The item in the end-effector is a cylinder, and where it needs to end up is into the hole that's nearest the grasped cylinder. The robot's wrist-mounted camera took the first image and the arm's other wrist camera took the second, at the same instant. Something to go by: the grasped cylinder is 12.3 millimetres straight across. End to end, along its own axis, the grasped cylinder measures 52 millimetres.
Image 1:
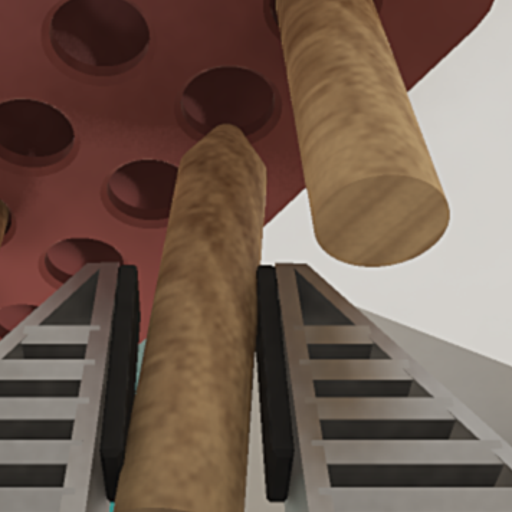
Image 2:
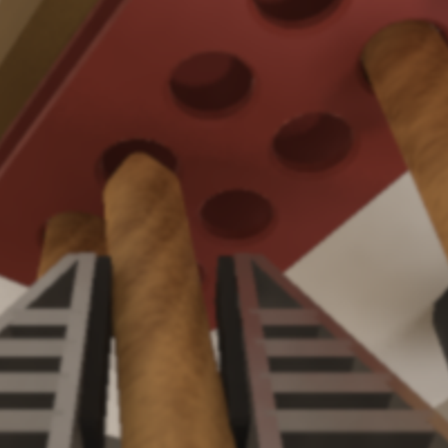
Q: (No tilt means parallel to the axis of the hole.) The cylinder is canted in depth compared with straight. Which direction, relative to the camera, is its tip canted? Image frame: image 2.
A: Away from the camera
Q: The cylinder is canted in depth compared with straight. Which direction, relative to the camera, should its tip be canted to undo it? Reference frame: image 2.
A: Toward the camera
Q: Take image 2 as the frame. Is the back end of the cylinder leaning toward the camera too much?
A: Yes
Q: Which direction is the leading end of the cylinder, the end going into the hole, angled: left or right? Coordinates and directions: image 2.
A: left
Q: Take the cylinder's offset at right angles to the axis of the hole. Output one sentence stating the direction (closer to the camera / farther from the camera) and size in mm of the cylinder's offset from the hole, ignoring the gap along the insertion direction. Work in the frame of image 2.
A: The cylinder is 3.7 mm closer to the camera.
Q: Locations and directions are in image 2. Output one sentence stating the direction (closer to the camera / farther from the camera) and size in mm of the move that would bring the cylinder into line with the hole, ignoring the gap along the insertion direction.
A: Move it 3.7 mm farther from the camera.
